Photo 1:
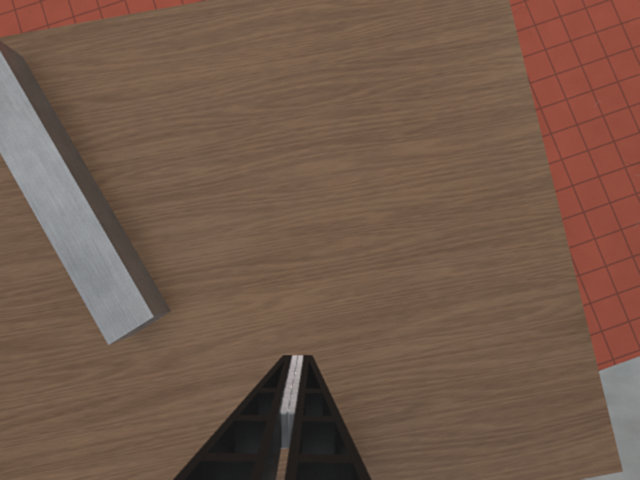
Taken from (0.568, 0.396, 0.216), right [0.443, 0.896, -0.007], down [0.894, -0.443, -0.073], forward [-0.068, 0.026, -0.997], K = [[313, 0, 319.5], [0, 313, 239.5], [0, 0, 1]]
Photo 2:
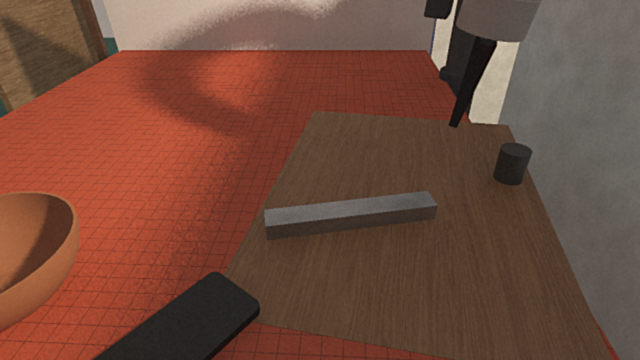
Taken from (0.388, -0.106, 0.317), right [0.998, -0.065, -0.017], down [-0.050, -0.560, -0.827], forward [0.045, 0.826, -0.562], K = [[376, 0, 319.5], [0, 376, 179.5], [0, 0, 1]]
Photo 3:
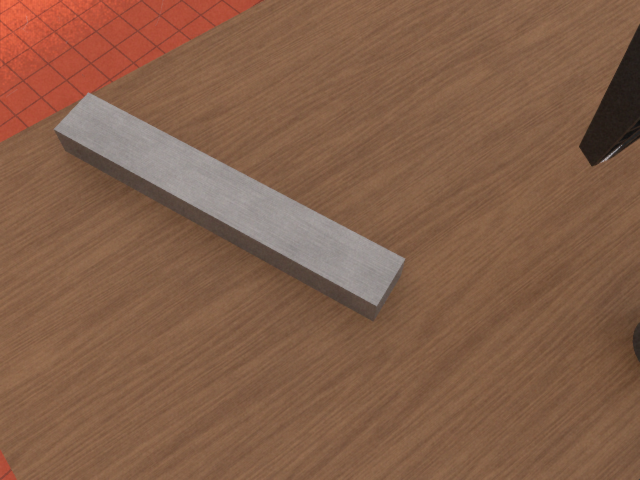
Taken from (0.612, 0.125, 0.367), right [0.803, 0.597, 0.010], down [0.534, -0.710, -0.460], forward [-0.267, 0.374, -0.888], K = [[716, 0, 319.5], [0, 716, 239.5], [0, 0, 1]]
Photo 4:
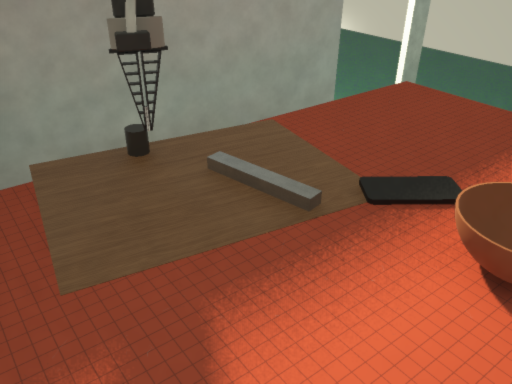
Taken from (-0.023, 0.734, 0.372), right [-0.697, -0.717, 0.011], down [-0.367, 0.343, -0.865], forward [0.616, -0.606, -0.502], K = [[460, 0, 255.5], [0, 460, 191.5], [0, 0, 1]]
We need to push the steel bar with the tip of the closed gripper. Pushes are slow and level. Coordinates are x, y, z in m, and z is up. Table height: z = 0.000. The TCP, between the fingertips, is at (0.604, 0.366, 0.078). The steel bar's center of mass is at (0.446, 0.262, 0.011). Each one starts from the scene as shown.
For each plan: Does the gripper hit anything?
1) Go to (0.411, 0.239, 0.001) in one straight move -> Yes
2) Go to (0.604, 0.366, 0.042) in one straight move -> No
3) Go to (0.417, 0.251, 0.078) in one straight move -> No
